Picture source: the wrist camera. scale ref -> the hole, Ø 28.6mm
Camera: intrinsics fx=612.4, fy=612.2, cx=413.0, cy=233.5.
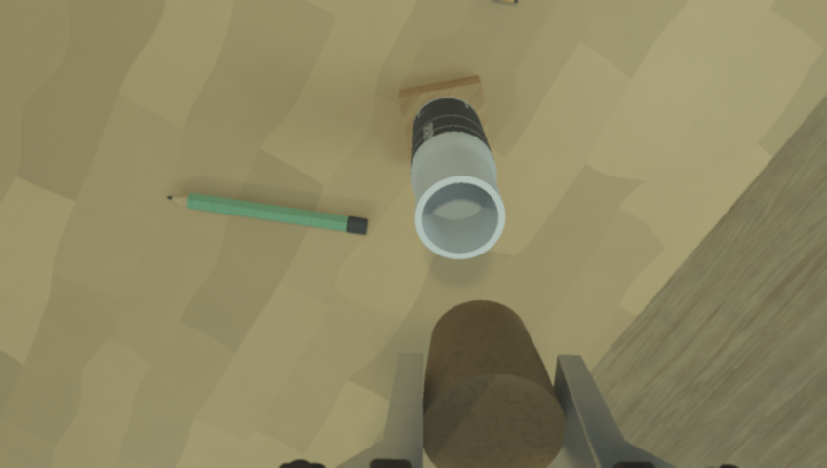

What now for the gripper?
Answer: It's lined up and straight, so guide it straight in.
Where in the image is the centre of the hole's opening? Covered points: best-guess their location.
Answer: (460,218)
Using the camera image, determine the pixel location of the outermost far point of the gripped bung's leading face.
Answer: (485,380)
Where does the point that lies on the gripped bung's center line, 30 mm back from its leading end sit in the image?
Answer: (491,424)
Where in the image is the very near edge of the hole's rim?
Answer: (454,183)
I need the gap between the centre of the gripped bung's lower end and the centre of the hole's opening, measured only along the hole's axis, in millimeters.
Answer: 79.2 mm
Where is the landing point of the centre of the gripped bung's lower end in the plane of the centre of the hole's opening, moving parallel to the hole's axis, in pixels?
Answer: (460,219)
